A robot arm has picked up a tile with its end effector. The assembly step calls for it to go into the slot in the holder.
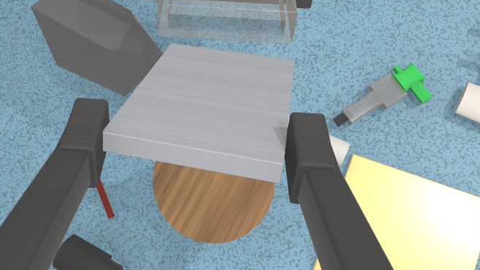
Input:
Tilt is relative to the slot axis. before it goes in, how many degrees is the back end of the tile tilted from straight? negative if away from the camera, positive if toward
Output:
+17°

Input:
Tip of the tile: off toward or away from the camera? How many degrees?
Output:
Away, 17°

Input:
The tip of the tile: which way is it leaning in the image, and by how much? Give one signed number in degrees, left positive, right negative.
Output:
-8°

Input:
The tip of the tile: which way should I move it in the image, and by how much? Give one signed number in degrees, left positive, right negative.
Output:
8°

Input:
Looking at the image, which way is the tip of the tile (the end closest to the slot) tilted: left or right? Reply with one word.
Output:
right

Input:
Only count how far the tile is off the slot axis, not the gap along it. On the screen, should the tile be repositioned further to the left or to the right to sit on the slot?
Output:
It should be repositioned further to the left.

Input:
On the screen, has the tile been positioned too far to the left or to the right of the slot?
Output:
It has been positioned too far to the right.
